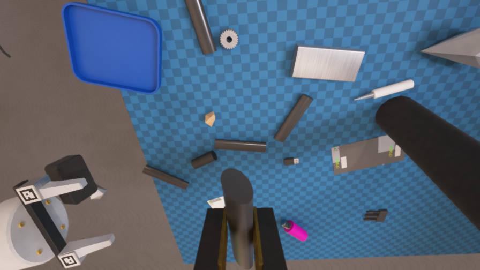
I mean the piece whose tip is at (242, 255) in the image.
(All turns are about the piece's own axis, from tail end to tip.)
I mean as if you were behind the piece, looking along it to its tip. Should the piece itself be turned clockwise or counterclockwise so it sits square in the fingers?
clockwise

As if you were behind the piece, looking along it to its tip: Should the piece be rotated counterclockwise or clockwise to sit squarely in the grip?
clockwise

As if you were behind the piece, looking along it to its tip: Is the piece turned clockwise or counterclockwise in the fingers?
counterclockwise

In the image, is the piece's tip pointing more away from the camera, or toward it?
away
